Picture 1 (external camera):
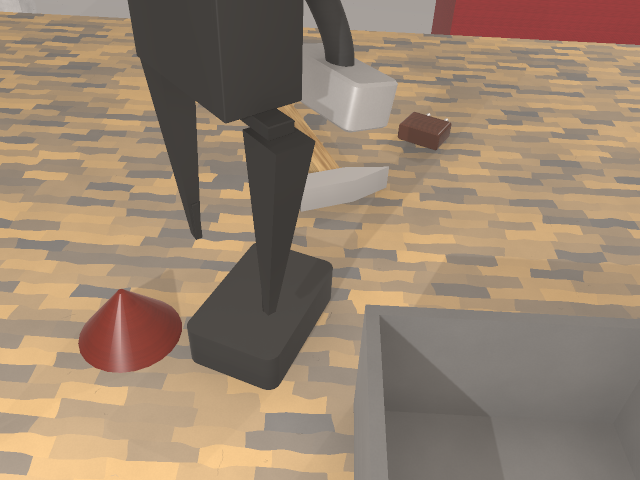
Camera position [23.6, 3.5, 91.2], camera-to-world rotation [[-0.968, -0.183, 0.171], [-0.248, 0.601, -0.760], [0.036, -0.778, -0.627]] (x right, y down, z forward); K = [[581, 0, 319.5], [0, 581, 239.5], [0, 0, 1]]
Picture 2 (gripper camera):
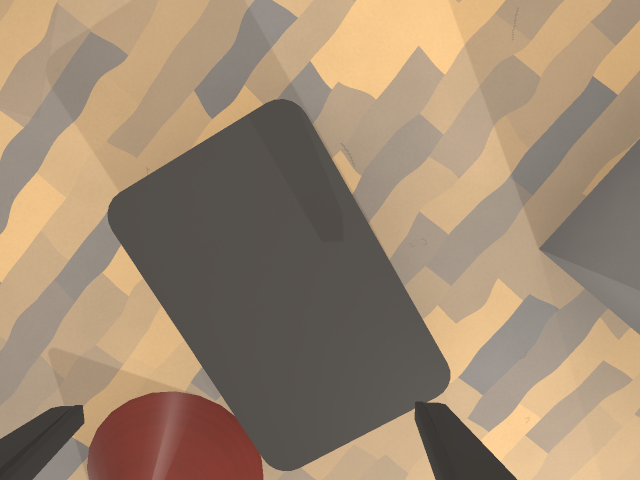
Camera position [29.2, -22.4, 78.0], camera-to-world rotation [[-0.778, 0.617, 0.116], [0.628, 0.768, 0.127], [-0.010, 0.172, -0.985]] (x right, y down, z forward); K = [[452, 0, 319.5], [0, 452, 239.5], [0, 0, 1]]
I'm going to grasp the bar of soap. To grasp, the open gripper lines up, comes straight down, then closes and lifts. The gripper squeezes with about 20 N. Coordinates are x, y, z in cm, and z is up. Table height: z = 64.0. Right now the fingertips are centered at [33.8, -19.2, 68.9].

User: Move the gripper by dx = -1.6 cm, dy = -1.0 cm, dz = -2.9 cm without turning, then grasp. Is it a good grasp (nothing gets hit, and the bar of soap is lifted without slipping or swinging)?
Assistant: Yes.

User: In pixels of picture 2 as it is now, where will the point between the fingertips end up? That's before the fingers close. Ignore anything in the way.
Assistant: [286, 296]

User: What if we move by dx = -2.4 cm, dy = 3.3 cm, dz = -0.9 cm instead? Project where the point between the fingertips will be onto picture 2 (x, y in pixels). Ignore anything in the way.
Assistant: [420, 432]
